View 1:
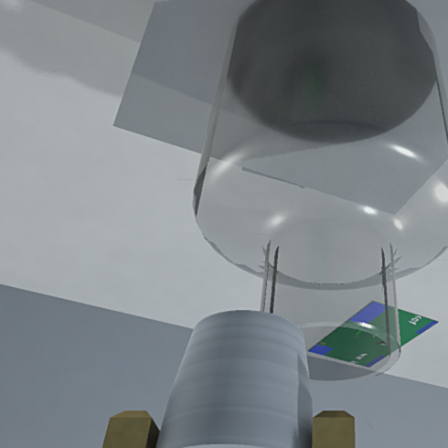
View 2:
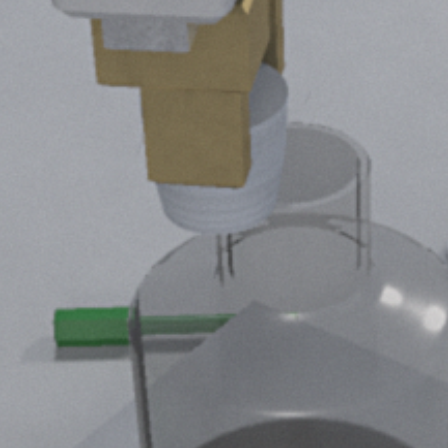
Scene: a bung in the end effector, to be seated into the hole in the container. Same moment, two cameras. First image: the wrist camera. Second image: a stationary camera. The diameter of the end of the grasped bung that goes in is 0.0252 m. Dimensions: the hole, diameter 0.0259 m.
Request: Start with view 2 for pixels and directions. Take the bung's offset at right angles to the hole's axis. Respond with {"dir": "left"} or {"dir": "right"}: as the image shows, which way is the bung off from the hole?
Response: {"dir": "left"}
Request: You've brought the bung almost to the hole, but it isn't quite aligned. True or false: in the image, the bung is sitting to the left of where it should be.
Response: True
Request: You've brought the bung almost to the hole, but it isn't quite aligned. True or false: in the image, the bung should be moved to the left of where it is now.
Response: False
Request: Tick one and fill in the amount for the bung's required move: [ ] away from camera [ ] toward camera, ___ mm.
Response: Away from camera, 12.6 mm
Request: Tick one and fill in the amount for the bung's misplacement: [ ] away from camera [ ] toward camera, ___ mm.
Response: Toward camera, 12.6 mm
